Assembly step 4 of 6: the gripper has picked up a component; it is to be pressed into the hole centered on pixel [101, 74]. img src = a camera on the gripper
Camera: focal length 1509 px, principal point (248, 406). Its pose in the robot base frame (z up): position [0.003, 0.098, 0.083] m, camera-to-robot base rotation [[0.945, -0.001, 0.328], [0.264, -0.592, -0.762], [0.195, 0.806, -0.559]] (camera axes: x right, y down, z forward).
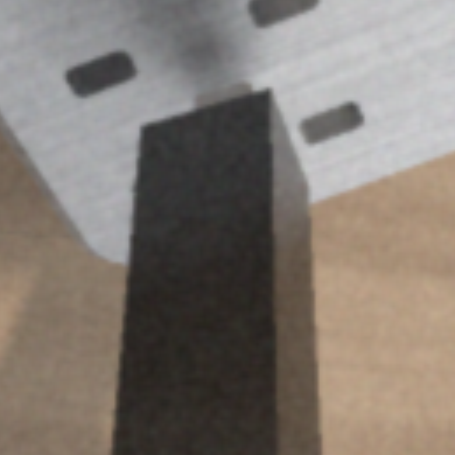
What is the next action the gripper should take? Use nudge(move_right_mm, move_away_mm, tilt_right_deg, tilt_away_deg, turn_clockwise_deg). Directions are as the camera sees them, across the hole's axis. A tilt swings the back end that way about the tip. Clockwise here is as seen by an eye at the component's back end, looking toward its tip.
nudge(-7.6, -3.5, 10, 12, 0)
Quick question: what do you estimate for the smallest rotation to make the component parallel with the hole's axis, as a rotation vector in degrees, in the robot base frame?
[8, 14, 0]
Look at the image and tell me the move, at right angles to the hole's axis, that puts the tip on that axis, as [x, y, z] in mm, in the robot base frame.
[-8.4, 0.3, 0.0]
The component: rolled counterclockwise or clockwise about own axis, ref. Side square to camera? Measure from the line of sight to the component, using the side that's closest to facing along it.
counterclockwise
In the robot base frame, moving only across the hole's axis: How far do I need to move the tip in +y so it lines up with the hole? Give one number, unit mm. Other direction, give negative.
0.3
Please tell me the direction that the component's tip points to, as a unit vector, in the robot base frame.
[0.23, -0.13, -0.96]
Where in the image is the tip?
(227, 101)
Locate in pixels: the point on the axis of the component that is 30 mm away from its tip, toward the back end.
(221, 421)
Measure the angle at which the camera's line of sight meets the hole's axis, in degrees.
43°
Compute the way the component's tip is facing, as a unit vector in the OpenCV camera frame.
[0.00, -0.70, 0.71]
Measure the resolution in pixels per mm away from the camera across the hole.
11.6
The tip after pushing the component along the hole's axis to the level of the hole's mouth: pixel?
(223, 86)
